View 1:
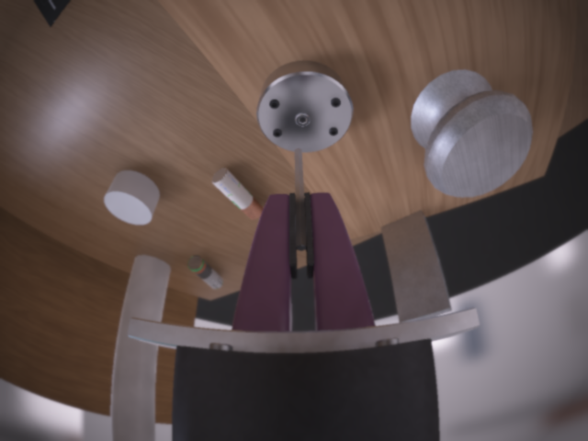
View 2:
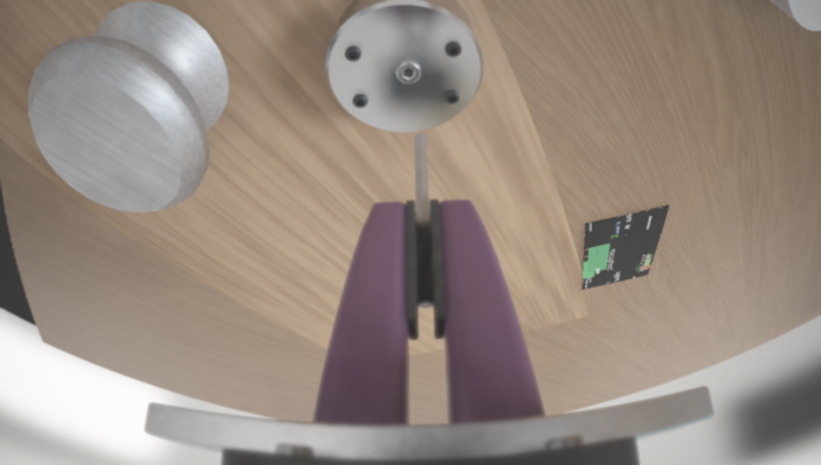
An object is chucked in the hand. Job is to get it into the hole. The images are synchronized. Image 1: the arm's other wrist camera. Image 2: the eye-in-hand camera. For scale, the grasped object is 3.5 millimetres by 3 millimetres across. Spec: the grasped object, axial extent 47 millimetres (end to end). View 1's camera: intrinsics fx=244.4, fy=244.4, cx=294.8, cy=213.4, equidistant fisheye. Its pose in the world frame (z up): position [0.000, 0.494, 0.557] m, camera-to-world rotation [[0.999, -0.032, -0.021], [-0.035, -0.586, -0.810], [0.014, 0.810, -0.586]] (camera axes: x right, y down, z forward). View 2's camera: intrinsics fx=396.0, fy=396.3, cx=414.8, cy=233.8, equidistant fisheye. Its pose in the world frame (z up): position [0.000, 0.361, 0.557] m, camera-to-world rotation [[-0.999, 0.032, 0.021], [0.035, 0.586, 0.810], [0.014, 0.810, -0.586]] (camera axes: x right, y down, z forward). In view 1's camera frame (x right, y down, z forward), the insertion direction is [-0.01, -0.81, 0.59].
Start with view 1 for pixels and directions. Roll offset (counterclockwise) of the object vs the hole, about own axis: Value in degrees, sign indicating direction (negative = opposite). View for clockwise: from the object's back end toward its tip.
0
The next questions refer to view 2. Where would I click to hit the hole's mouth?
[408, 73]
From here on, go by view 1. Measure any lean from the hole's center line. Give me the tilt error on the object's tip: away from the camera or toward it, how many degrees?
Away from the camera, 3°
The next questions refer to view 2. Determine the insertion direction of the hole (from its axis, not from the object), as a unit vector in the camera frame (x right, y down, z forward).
[-0.01, -0.81, 0.59]
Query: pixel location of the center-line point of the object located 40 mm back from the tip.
[424, 275]
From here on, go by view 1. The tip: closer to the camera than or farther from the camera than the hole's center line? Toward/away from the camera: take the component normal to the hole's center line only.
Closer
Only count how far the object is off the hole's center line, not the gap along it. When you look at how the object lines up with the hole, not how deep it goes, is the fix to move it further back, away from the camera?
Yes
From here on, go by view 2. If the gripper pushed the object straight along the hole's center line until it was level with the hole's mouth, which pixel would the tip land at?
[418, 80]
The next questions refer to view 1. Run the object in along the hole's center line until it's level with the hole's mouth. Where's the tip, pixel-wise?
[296, 116]
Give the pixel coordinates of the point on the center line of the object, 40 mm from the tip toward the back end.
[300, 229]
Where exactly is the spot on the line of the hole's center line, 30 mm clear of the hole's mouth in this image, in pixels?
[305, 158]
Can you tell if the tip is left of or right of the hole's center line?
Left
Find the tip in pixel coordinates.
[298, 150]
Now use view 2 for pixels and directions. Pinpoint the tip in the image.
[420, 136]
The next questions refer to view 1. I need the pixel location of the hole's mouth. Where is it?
[302, 120]
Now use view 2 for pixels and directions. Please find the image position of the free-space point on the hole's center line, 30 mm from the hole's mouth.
[408, 134]
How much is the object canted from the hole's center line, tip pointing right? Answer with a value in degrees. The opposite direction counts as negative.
0
